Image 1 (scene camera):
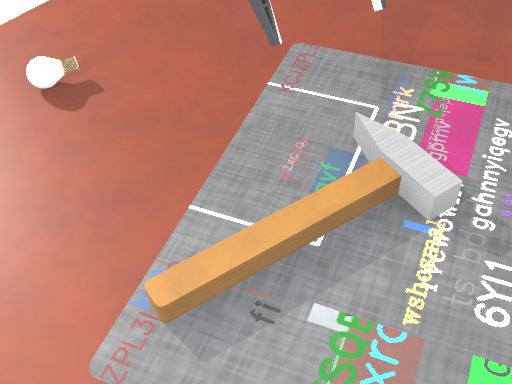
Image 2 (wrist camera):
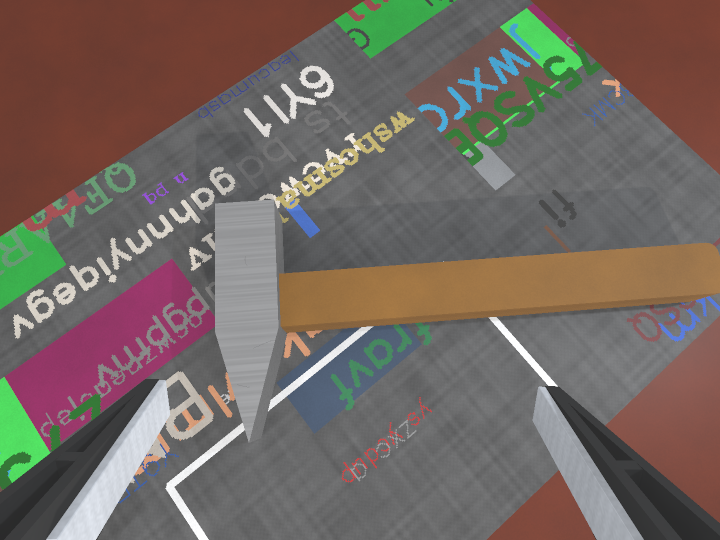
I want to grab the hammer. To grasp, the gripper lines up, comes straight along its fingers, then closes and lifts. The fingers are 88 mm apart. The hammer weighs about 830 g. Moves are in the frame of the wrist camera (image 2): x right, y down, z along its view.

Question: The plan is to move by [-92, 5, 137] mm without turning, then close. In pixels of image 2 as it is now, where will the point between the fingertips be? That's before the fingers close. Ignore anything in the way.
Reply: [182, 338]

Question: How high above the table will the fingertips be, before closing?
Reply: 16 mm

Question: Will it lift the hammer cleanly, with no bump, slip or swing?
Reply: No
